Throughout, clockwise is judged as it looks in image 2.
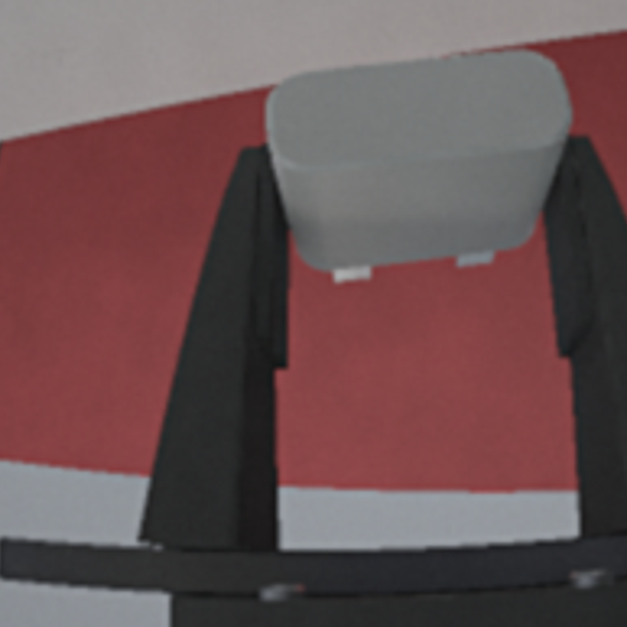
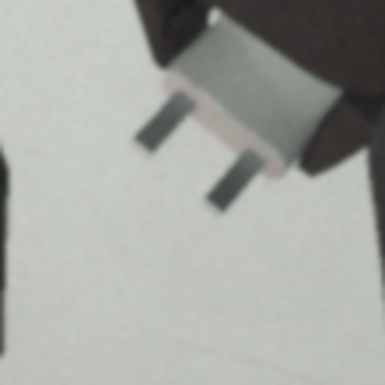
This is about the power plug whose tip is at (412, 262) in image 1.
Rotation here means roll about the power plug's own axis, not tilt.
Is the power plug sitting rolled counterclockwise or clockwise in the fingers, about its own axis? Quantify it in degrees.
5.6° clockwise
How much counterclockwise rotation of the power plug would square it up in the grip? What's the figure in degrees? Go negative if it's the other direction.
5.6
